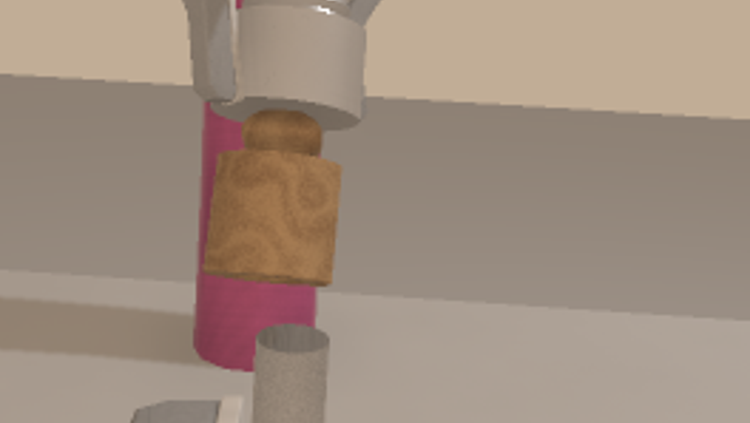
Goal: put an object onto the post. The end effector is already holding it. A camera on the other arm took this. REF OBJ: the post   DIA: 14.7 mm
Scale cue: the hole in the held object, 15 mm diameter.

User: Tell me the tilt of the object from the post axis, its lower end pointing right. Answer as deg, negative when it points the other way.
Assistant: -3
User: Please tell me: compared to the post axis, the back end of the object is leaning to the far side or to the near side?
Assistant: Far side
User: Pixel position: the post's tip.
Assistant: [292, 338]
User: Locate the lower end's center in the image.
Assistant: [267, 279]
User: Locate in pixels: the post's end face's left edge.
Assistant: [256, 336]
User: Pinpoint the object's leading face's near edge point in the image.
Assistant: [268, 274]
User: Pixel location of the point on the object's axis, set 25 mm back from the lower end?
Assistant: [280, 154]
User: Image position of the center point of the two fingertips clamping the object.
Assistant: [288, 112]
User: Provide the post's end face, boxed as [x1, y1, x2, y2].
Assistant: [256, 324, 328, 353]
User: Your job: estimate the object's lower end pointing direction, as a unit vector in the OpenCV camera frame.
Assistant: [-0.09, 0.94, -0.32]
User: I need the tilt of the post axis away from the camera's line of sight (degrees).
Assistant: 68°
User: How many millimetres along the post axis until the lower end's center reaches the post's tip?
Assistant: 11.7 mm
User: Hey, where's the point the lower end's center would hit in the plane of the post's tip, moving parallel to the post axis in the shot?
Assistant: [264, 336]
